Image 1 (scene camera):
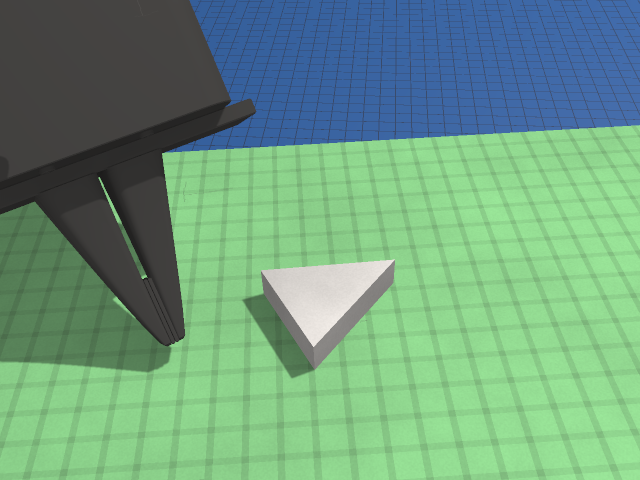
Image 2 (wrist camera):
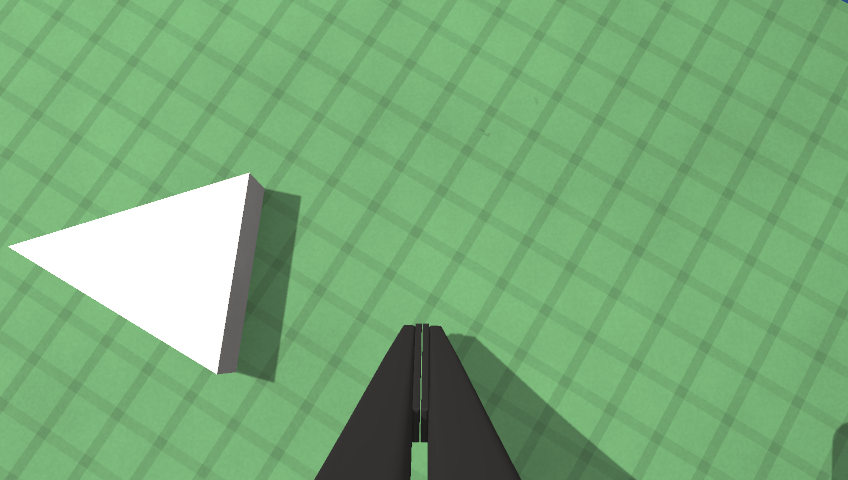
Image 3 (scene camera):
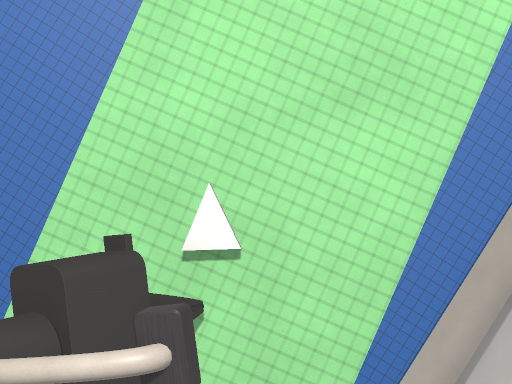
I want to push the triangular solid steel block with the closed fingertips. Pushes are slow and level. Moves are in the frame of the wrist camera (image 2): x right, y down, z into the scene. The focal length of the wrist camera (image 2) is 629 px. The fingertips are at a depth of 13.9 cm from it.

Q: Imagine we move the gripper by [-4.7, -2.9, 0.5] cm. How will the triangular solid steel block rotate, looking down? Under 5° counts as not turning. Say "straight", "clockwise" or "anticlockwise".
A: anticlockwise
